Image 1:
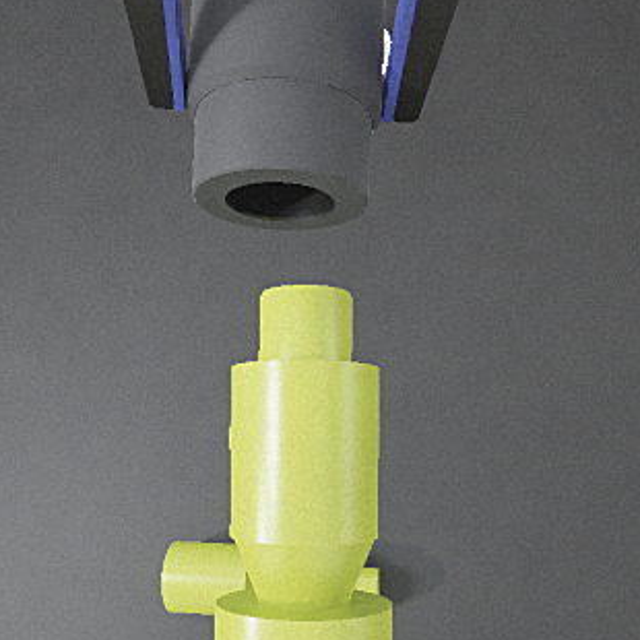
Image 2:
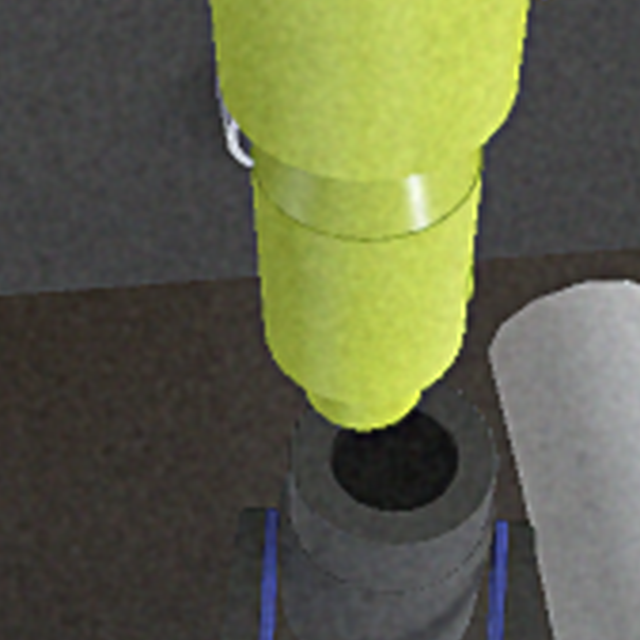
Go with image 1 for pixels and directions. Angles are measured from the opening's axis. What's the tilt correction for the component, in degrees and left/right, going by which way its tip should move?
2.0° right
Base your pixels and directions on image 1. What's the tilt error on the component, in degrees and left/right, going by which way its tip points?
2.0° left
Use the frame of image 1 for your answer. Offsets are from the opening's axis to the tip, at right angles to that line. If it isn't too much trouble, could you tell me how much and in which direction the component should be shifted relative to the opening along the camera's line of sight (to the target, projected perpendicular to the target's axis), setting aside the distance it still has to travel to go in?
2 mm toward the camera
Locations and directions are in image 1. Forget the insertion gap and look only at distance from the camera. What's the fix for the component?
Move it toward the camera.
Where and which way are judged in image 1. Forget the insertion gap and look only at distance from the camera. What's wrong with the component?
Too far from the camera.
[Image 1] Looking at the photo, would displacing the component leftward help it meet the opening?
Yes
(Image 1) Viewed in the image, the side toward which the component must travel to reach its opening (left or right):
Left
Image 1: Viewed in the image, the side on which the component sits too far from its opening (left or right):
Right
